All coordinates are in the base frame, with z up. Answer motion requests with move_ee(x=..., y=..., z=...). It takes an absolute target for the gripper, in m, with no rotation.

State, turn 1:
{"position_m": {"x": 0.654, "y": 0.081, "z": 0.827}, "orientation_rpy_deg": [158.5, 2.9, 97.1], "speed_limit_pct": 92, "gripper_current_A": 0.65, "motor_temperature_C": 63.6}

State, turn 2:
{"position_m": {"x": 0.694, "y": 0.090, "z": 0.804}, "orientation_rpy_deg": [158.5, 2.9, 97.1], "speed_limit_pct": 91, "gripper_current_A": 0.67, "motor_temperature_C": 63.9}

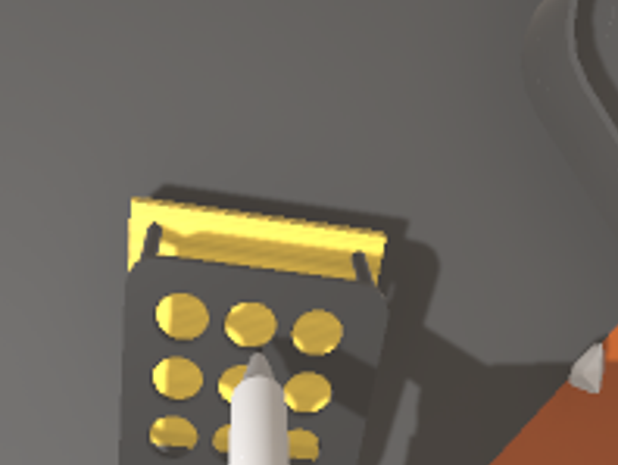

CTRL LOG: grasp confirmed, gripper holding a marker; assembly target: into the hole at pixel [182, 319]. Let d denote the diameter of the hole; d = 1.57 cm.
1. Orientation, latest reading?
[158.5, 2.9, 97.1]
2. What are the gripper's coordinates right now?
{"x": 0.694, "y": 0.090, "z": 0.804}
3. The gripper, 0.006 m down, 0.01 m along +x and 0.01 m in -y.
move_ee(x=0.704, y=0.080, z=0.798)
